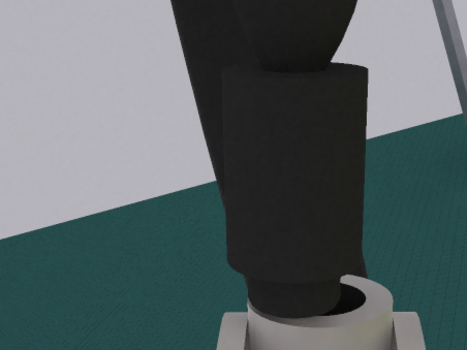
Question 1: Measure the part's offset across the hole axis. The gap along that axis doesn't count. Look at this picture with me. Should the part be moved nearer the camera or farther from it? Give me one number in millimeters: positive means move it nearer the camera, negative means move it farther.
-2.9 mm
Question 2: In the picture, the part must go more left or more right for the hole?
More right
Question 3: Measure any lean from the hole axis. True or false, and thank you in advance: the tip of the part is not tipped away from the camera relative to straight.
False
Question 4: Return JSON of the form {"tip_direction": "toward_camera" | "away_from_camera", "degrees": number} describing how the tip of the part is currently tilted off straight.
{"tip_direction": "away_from_camera", "degrees": 2}
